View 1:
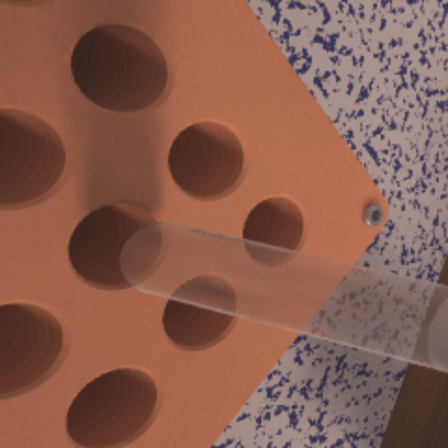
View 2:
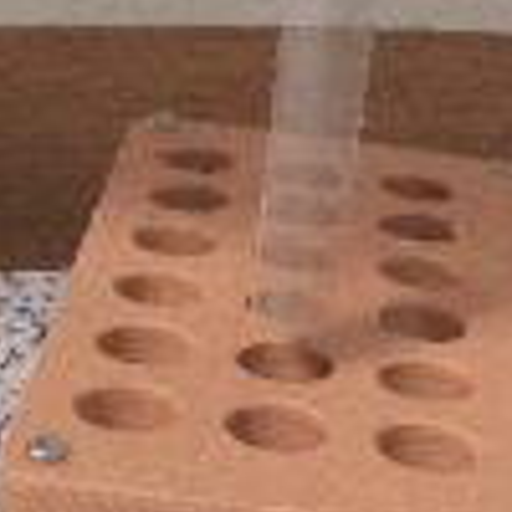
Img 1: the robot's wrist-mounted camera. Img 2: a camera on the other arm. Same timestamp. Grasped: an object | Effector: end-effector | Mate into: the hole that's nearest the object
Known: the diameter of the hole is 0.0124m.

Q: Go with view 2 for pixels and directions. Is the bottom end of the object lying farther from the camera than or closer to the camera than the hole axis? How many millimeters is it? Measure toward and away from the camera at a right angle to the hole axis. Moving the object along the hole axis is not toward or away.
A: Closer, 0.8 mm

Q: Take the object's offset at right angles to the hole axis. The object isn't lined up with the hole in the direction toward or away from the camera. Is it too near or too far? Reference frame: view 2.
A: Too near

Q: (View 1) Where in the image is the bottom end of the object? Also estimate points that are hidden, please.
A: [156, 256]

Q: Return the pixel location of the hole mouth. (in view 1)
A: [121, 245]

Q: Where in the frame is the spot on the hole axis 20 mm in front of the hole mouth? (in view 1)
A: [226, 271]

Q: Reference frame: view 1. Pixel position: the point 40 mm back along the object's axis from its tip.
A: [382, 312]

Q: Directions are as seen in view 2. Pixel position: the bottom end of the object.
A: [290, 319]

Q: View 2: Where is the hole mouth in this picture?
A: [285, 359]

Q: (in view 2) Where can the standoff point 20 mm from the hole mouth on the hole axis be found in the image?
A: [303, 216]

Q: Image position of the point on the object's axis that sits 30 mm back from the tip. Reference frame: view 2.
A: [318, 96]

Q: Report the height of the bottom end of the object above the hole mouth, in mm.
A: 6.1 mm

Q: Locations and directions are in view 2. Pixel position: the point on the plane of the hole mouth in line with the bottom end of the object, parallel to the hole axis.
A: [285, 362]

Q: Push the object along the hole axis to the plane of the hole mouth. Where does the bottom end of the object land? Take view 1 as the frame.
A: [125, 248]
